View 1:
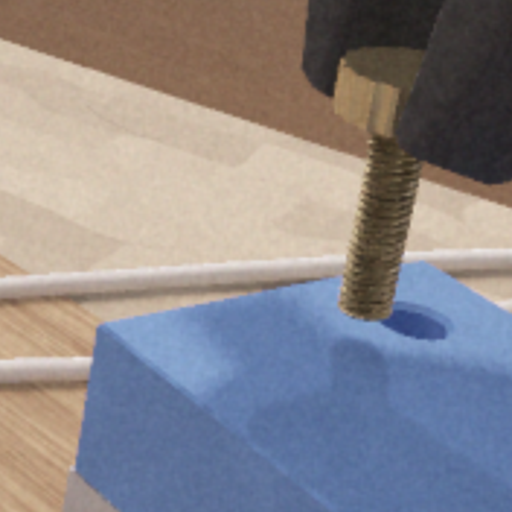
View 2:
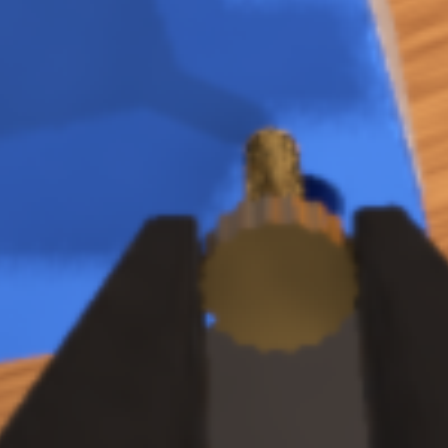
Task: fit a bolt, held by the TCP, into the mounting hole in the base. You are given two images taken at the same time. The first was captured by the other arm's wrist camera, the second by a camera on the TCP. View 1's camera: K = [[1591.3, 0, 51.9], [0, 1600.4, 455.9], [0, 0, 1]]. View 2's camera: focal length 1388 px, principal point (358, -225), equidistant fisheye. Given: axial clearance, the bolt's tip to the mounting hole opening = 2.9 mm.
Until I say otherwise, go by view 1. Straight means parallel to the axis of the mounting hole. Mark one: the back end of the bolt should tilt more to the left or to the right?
right
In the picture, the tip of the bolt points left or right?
right
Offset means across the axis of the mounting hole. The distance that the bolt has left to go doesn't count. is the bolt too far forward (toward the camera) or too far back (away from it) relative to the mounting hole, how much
too far forward, 6.9 mm
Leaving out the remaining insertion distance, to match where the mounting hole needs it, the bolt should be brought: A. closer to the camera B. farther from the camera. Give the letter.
B
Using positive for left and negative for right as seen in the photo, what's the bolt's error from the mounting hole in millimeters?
+4.7 mm
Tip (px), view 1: (363, 310)
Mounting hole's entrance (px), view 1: (415, 320)
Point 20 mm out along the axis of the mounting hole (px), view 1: (471, 116)
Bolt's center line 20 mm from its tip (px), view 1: (408, 92)
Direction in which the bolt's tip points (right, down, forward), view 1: [-0.08, 0.85, 0.52]
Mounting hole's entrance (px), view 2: (304, 207)
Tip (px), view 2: (271, 151)
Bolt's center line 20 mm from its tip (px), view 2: (278, 274)
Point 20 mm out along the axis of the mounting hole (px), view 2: (310, 338)
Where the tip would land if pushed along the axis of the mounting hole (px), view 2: (271, 134)
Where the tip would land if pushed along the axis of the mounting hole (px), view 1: (356, 339)
